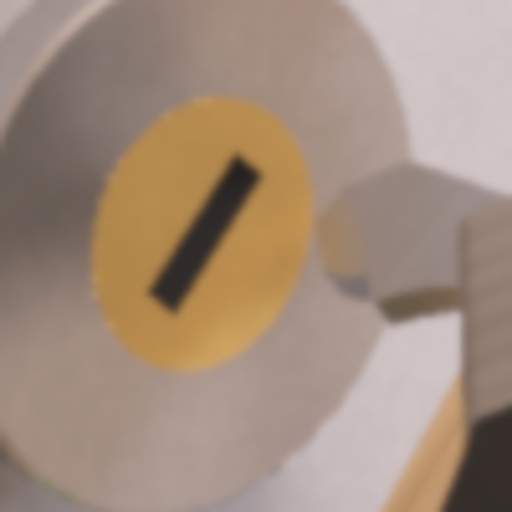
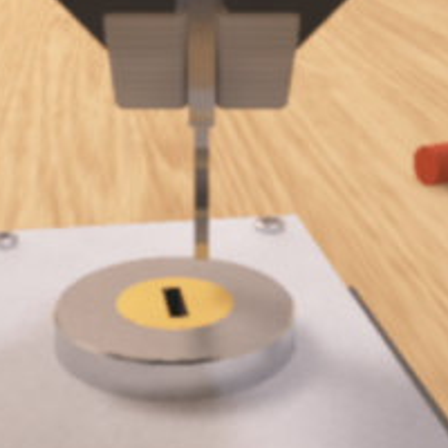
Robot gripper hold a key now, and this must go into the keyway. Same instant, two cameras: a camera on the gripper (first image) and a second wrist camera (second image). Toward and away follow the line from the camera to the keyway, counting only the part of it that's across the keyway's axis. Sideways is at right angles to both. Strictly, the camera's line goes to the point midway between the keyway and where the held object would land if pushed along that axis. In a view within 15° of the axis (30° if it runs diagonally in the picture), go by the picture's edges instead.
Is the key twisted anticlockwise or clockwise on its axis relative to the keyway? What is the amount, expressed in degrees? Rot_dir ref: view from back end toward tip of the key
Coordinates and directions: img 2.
Clockwise, 9°
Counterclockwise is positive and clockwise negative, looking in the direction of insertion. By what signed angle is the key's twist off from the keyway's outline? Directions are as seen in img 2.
-9°
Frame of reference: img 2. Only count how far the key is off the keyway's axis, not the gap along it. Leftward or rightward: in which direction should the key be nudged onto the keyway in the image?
Leftward
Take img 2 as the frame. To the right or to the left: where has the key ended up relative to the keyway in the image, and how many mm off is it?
To the right, 3 mm
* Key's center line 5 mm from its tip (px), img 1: (396, 241)
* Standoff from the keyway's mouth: 4 mm
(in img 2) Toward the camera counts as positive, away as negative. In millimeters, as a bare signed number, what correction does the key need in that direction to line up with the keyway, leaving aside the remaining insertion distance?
5
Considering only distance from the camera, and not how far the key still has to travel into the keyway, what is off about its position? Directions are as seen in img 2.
It is too far from the camera
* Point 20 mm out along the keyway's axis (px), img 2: (173, 142)
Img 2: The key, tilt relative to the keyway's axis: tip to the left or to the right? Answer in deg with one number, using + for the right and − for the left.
0
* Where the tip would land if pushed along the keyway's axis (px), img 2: (201, 284)
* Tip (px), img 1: (337, 217)
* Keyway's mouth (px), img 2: (175, 302)
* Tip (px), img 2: (201, 256)
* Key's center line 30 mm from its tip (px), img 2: (201, 16)
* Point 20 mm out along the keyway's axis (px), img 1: (448, 341)
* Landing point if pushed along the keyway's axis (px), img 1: (295, 200)
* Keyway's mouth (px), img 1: (205, 232)
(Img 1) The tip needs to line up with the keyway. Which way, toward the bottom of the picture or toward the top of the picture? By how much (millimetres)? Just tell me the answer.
Down, 3 mm
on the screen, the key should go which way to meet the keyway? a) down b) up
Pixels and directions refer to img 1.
a
